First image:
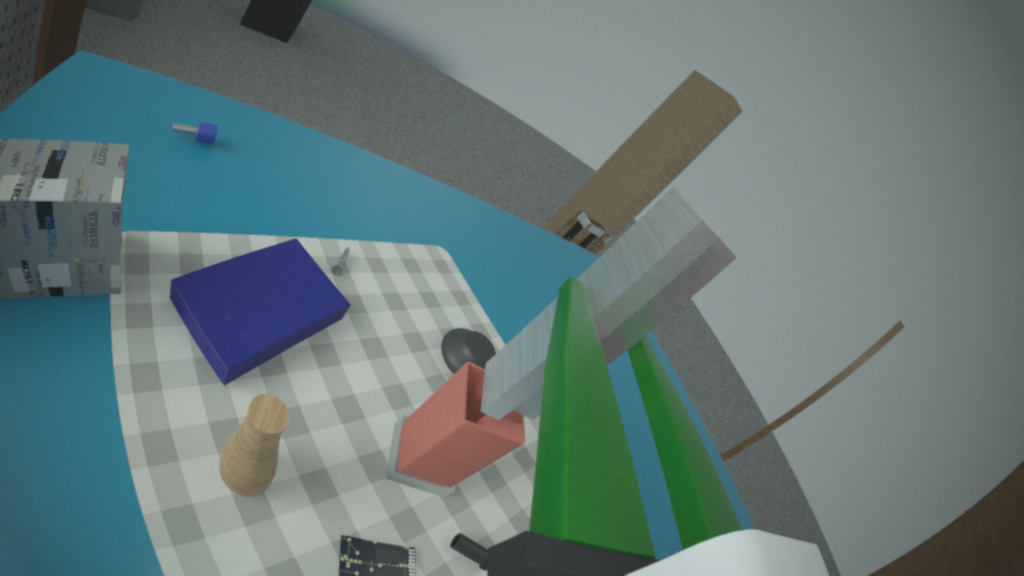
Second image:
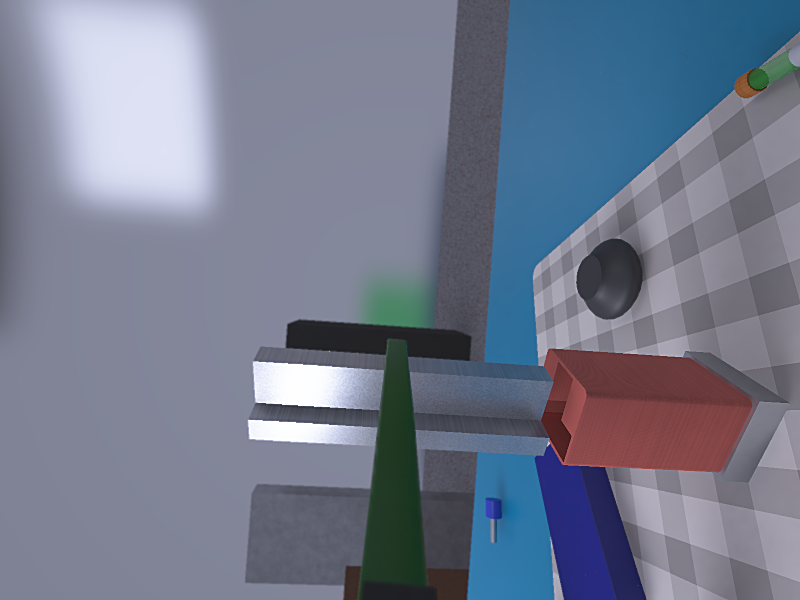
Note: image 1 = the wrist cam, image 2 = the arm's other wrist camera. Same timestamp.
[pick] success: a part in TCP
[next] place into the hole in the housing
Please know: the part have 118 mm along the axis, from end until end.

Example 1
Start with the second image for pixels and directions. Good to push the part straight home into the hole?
No. Turn the part 5 degrees anticlockwise, as seen from its back end. Move the part 3.0 mm further from the camera. Then slide it straight in.
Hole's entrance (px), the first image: [495, 402]
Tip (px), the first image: [509, 399]
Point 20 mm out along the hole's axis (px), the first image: [521, 382]
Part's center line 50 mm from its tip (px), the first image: [583, 339]
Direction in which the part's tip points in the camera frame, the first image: [-0.62, 0.64, 0.46]
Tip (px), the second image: [539, 402]
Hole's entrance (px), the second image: [556, 403]
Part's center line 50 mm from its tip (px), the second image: [423, 394]
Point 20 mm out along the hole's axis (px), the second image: [510, 400]
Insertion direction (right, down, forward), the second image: [1.00, 0.07, 0.06]
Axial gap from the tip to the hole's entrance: 8.6 mm
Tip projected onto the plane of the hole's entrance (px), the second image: [559, 403]
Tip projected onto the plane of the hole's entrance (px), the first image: [498, 407]
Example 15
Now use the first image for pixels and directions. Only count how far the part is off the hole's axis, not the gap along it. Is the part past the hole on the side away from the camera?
No
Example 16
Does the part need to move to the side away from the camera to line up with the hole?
Yes
